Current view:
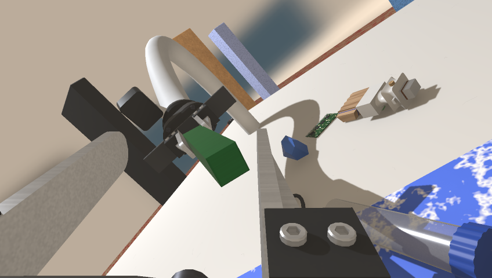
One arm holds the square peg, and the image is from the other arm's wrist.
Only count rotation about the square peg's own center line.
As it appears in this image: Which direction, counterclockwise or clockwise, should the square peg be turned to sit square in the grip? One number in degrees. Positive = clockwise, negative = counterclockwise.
-15
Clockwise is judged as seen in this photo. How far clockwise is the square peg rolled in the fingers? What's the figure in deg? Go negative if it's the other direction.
15
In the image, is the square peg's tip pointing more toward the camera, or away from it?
Toward
